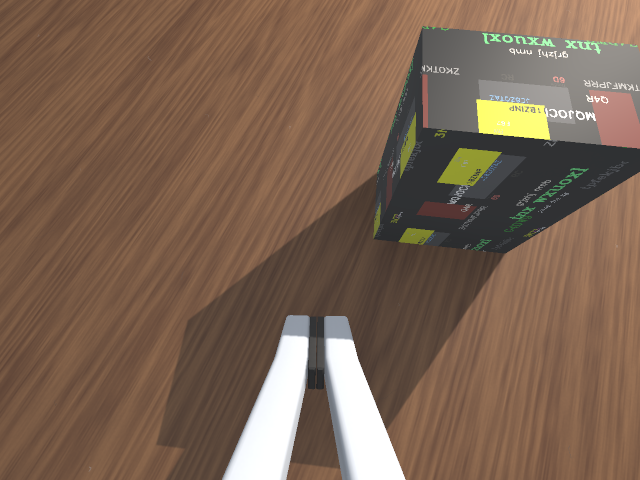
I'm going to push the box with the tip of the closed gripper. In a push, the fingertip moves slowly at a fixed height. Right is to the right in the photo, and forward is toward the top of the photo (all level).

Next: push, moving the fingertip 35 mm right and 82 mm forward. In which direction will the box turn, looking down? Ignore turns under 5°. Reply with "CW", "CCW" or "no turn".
CW

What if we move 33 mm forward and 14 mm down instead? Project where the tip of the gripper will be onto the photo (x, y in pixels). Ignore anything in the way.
(317, 251)

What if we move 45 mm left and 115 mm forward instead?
(223, 78)
